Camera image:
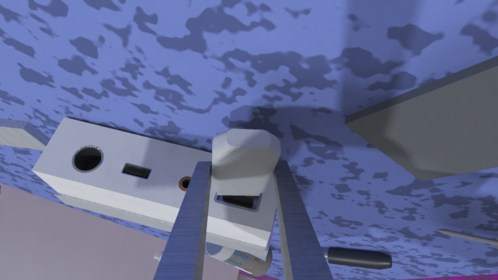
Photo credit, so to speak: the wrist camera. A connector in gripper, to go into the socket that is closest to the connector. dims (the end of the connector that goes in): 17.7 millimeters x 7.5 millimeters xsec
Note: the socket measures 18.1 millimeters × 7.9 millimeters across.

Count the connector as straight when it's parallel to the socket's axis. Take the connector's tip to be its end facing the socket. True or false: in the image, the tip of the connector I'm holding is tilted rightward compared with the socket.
False
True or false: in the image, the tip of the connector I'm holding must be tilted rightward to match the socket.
True
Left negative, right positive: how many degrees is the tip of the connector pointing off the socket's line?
-4°
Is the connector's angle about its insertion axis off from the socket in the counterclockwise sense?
Yes.
